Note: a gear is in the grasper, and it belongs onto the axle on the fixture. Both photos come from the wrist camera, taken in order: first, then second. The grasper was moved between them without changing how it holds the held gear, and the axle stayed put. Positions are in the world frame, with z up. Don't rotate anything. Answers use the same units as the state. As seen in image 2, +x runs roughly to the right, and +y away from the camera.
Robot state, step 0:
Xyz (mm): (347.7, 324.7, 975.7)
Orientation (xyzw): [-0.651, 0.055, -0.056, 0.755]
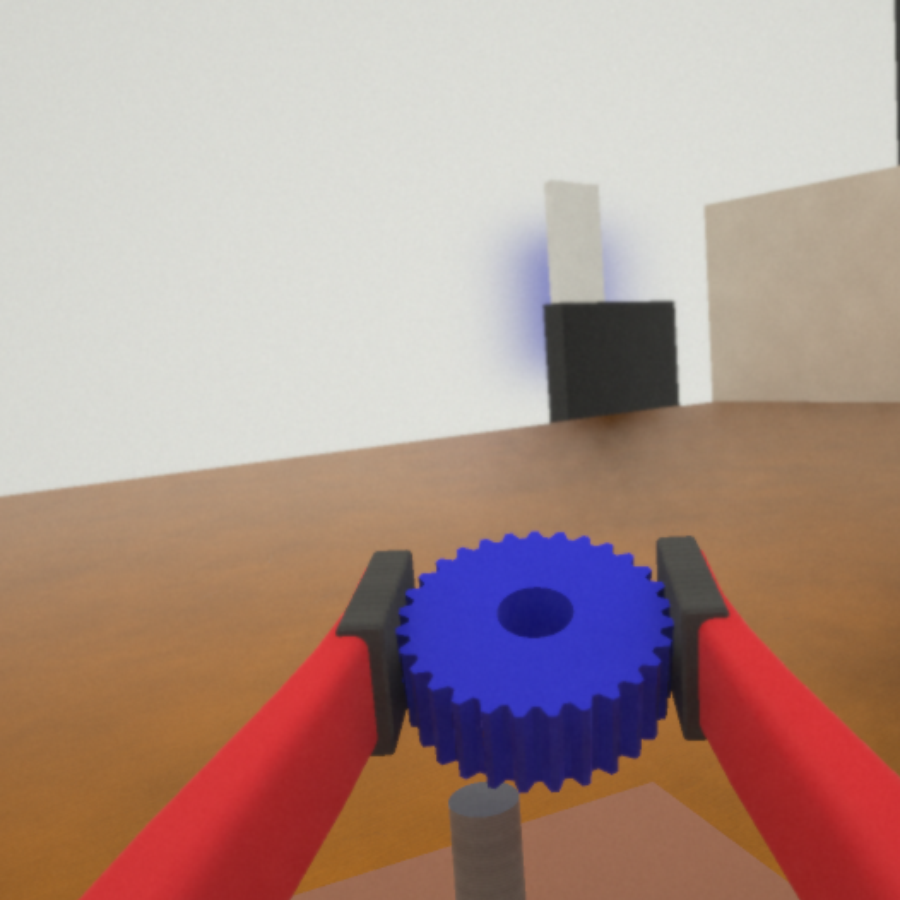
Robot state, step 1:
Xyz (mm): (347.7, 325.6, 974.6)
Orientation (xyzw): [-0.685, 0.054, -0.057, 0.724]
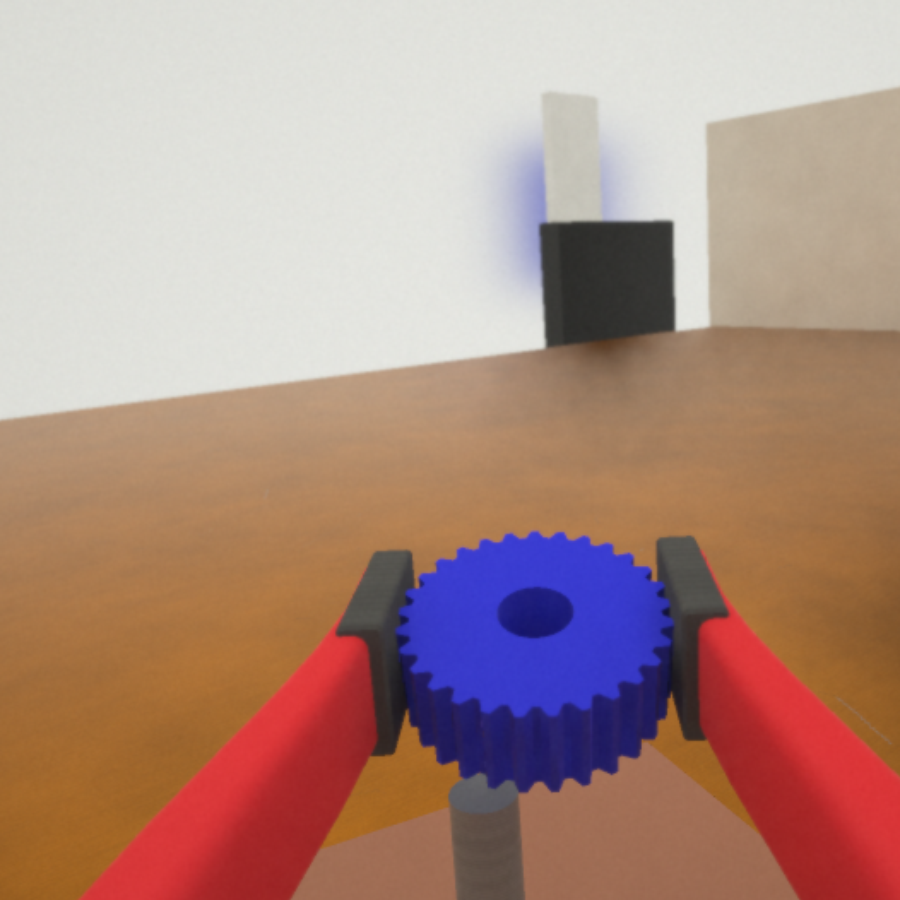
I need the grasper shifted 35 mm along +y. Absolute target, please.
(347.7, 360.6, 974.6)
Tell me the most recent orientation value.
[-0.685, 0.054, -0.057, 0.724]
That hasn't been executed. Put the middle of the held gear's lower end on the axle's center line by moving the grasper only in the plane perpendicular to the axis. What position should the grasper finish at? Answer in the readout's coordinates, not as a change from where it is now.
(338.2, 326.6, 974.6)
